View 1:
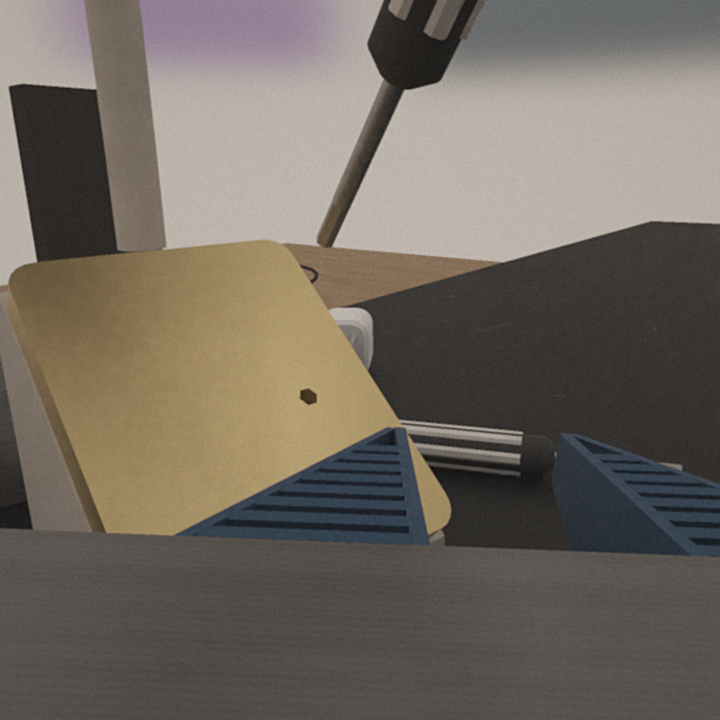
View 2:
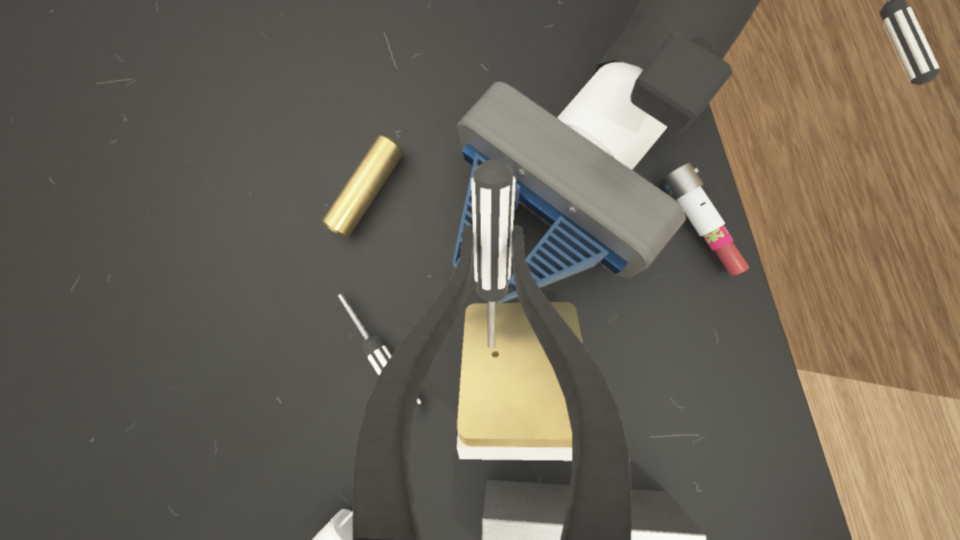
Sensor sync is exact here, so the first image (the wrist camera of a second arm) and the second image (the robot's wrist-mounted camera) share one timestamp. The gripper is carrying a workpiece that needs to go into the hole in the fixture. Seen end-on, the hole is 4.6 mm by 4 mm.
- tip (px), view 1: [324, 242]
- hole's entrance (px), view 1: [308, 396]
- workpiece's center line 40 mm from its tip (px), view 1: [410, 48]
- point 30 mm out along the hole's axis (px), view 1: [364, 305]
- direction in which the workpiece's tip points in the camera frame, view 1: [-0.36, 0.58, 0.73]
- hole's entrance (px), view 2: [495, 354]
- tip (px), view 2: [491, 346]
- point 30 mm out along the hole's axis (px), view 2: [493, 319]
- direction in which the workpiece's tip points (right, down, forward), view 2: [0.02, 0.73, 0.69]
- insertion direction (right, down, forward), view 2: [0.07, 0.73, 0.68]
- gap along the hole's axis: 29.8 mm
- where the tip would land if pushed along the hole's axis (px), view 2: [494, 381]
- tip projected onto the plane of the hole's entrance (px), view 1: [276, 337]
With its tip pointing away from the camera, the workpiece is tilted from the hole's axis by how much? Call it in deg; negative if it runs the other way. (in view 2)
0
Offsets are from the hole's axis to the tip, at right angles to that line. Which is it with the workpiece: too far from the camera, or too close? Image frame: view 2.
Too close to the camera, 16.3 mm.
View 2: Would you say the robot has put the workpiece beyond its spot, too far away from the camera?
No
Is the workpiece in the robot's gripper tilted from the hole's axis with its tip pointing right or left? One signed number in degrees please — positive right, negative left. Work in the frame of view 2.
-3
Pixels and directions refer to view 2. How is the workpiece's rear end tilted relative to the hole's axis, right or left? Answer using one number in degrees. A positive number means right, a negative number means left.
+3
